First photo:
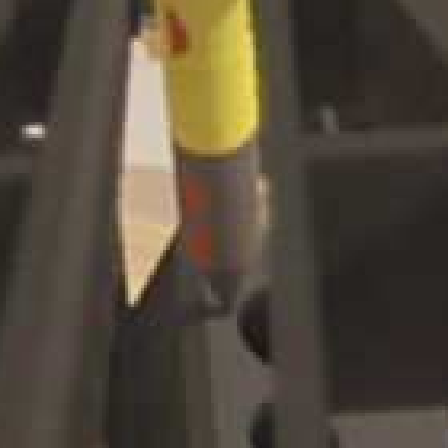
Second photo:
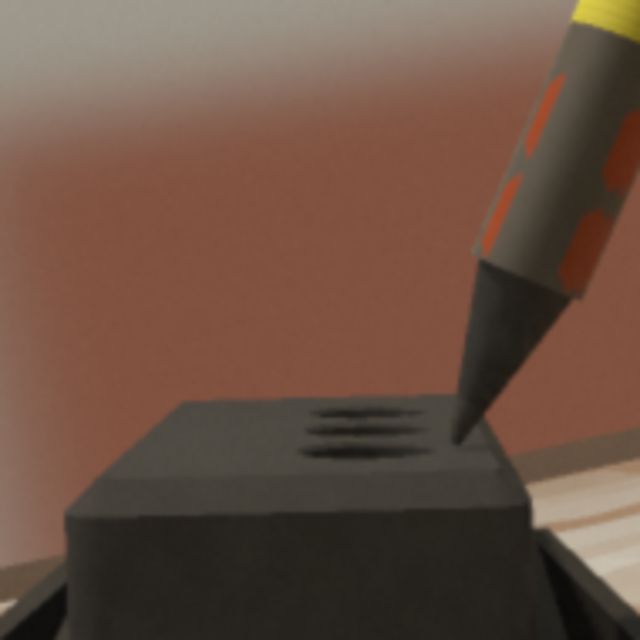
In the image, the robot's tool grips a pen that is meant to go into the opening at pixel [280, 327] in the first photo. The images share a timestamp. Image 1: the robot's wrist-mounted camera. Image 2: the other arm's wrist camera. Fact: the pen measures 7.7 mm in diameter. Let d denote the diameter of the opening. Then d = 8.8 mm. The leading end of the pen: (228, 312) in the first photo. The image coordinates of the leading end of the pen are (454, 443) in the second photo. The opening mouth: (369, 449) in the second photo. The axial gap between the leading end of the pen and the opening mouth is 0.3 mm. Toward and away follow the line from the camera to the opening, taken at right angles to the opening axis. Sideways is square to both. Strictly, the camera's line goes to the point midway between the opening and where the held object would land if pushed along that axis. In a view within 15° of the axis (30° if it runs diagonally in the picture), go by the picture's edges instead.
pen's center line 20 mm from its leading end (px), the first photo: (216, 173)
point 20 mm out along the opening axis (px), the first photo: (364, 195)
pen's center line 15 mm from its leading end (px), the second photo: (548, 226)
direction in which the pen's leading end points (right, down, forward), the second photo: [-0.39, 0.92, 0.07]
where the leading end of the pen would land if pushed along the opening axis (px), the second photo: (454, 448)
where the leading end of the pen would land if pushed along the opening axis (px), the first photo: (227, 314)

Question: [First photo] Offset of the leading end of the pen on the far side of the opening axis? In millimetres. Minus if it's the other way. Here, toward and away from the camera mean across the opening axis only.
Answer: -2.5

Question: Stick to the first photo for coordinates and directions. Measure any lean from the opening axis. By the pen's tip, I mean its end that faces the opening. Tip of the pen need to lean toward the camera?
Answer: Yes

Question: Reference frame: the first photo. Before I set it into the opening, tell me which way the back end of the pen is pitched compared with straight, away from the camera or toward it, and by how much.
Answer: Toward the camera by 13°
